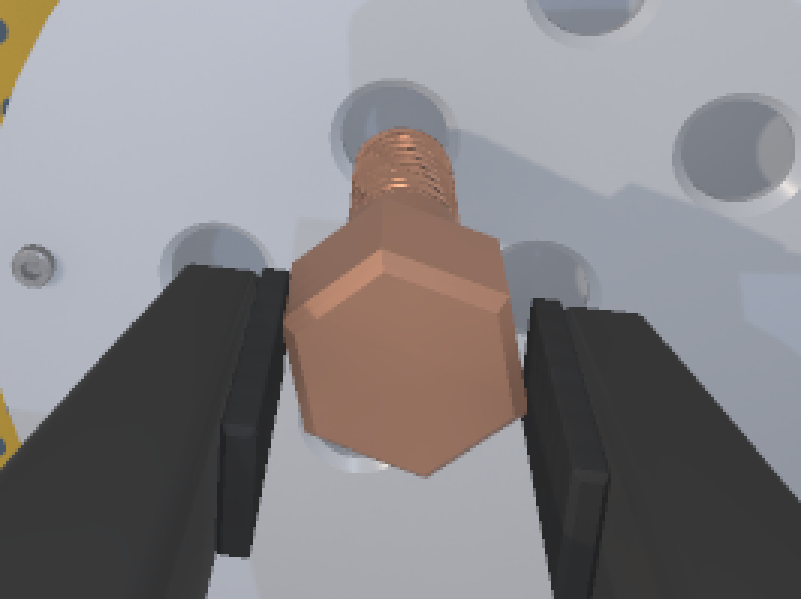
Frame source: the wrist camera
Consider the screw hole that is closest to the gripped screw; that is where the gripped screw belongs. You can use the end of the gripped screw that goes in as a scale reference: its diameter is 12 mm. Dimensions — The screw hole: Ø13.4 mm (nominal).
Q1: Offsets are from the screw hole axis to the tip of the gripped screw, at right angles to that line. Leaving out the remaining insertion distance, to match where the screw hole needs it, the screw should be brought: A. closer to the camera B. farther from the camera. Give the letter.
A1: A
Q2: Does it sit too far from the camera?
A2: Yes.
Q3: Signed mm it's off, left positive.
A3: -1 mm
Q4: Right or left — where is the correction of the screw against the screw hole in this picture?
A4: Left
